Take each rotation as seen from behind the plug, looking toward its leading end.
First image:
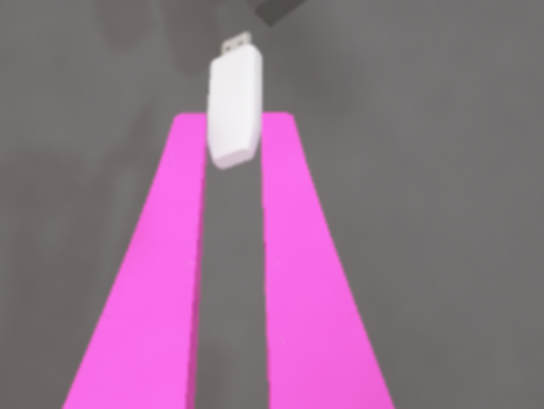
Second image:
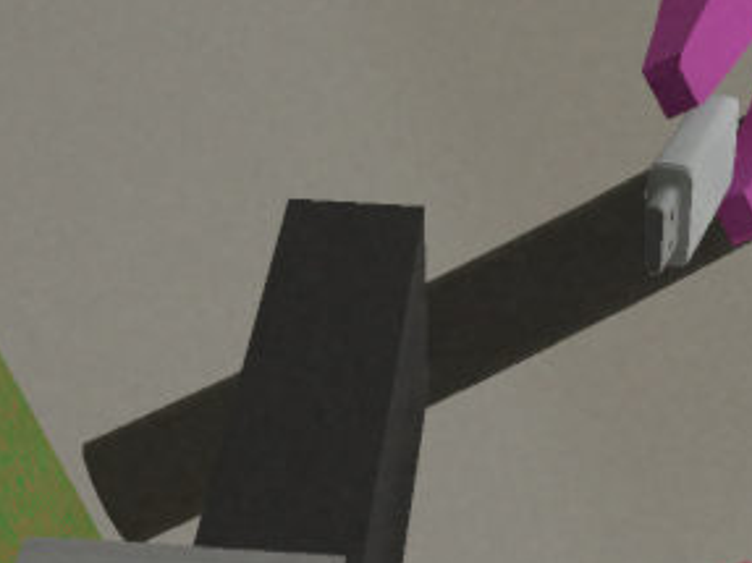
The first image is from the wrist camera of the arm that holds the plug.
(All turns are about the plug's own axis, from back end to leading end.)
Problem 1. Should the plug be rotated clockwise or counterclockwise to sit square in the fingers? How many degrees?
Clockwise, 31 degrees
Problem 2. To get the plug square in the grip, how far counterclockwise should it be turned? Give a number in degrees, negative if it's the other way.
-31
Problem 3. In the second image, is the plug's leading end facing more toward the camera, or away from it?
Toward
